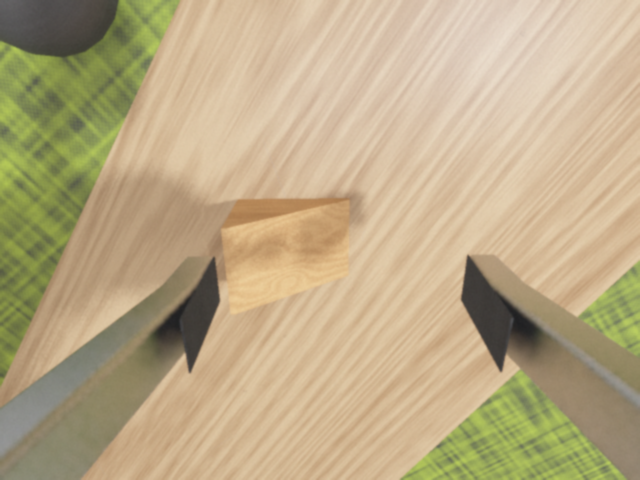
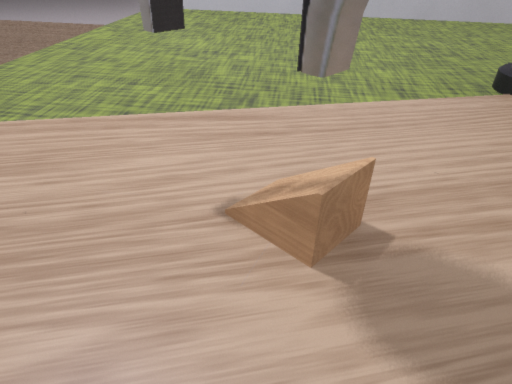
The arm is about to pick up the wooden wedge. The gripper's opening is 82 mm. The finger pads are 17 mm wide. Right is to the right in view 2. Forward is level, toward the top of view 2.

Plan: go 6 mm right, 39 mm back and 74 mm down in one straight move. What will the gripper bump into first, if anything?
Nothing
